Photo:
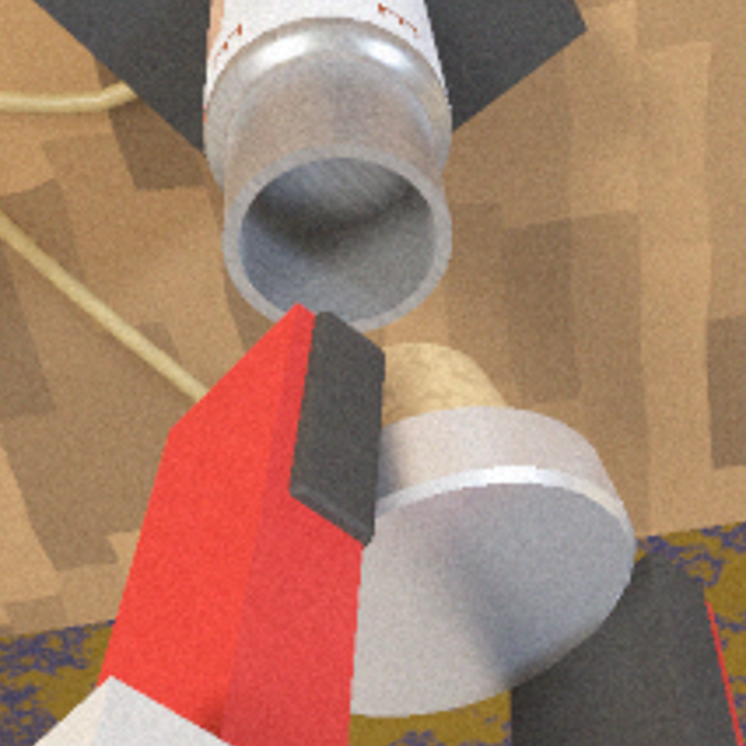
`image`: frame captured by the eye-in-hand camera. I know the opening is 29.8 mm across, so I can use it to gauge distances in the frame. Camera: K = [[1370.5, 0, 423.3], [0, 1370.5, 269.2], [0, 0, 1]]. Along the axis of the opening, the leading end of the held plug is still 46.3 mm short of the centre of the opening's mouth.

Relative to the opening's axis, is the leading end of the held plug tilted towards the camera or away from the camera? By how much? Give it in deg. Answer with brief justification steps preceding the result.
Leading end at (393, 420)
20 mm back along its center line: (437, 550)
If it were straight, that would be at (408, 542)
The difference has a component of 14.4 px away from the camera
At about 6.46 px/mm, that's 14.4 / 6.46 = 2.2 mm
Its back end leans asin(2.2 / 20) = 6° that way, so its leading end points towards the camera
Final answer: Towards, 6°

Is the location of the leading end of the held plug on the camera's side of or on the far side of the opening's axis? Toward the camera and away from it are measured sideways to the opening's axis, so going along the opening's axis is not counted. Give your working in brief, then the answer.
Leading end at (393, 420), opening at (338, 244)
Gap along the axis ≈ 46.3 mm
Pushed straight in, it lands at (367, 213)
Its miss has a component of 27.8 px towards the camera
Scale that way ≈ 5.64 px/mm
Offset = 27.8 / 5.64 = 4.9 mm
Final answer: Camera's side

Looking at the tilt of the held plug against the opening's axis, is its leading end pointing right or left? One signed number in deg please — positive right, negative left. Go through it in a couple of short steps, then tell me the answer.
Leading end at (393, 420)
20 mm back along its center line: (437, 550)
If it were straight, that would be at (408, 542)
The difference has a component of 28.4 px right
At about 9.2 px/mm, that's 28.4 / 9.2 = 3.1 mm
Its back end leans asin(3.1 / 20) = 9° that way, so its leading end points left
Final answer: -9

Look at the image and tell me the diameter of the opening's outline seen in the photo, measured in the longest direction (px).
199 px

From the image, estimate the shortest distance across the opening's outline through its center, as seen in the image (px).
165 px

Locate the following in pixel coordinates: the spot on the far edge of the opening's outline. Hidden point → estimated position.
(347, 322)

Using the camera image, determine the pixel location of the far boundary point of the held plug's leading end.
(397, 486)

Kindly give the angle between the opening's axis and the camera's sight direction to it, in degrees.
34°

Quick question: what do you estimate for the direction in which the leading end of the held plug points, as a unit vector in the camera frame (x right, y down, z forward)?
[-0.26, -0.63, 0.73]

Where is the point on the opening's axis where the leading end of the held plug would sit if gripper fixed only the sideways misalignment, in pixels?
(357, 454)
